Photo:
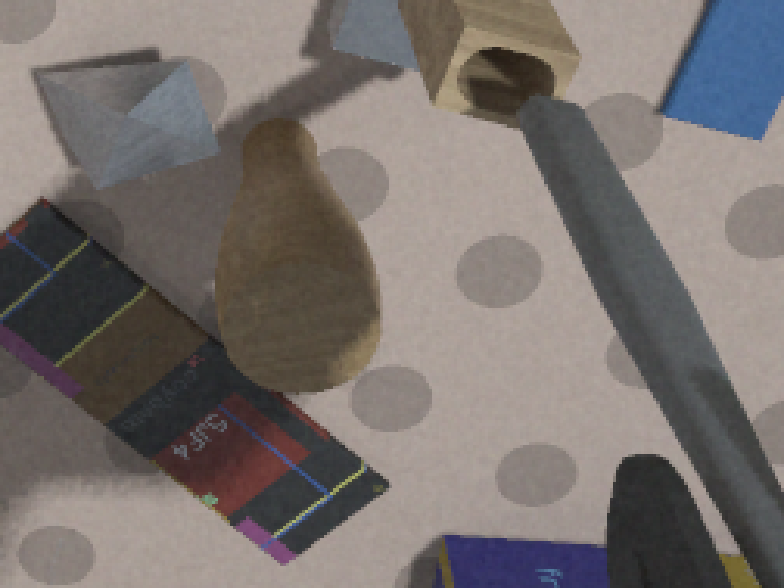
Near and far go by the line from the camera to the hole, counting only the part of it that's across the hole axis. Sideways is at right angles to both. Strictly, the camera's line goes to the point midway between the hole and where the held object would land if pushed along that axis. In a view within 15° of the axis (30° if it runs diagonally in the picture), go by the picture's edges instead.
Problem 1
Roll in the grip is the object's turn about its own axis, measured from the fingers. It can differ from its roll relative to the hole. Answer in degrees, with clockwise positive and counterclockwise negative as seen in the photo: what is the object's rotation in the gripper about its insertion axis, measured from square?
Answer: +7°
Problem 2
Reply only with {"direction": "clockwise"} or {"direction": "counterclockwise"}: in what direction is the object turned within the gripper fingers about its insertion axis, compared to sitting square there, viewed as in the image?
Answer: {"direction": "clockwise"}
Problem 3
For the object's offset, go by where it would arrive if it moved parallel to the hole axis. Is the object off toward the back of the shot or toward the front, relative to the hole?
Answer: Toward the back
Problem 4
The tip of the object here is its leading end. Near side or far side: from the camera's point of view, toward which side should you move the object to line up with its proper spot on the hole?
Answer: Near side
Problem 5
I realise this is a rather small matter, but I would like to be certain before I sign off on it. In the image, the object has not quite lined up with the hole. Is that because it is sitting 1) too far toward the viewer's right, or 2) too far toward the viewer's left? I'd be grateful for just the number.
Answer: 1
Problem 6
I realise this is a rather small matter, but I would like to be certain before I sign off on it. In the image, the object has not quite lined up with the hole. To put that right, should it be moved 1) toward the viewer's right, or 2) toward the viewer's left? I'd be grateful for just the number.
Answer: 2
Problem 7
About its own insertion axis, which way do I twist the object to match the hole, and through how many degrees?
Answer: Clockwise, through 9 degrees.
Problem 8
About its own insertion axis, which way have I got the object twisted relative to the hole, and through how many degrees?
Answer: Counterclockwise, through 9 degrees.
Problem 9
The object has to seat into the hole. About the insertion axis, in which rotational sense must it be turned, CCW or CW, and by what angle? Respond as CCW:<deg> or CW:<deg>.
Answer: CW:9
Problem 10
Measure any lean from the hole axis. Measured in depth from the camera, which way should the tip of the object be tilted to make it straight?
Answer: Toward the camera
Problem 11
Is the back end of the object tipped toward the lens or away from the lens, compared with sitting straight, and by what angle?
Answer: Toward the lens, 5°
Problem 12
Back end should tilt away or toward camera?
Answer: away
